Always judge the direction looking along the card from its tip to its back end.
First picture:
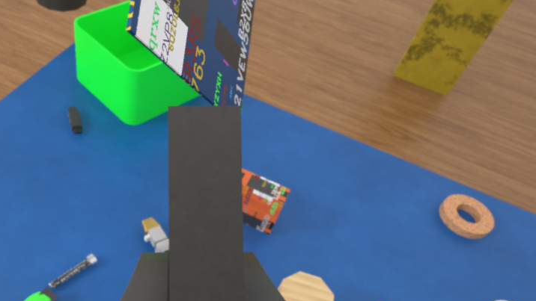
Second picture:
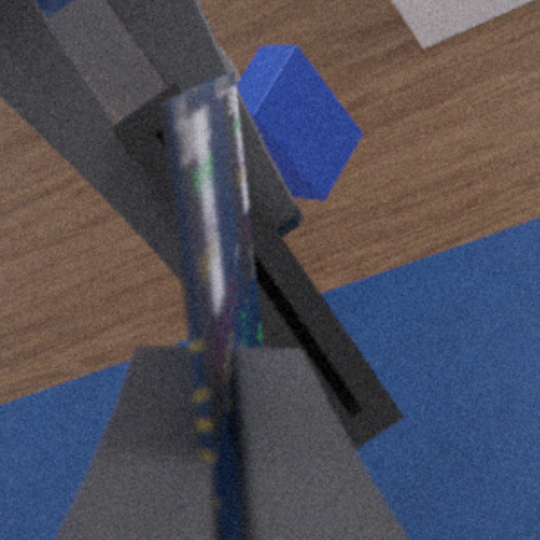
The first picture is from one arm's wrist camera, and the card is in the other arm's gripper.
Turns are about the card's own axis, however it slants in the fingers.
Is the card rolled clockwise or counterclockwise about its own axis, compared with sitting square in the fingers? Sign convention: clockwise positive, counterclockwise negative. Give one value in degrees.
8
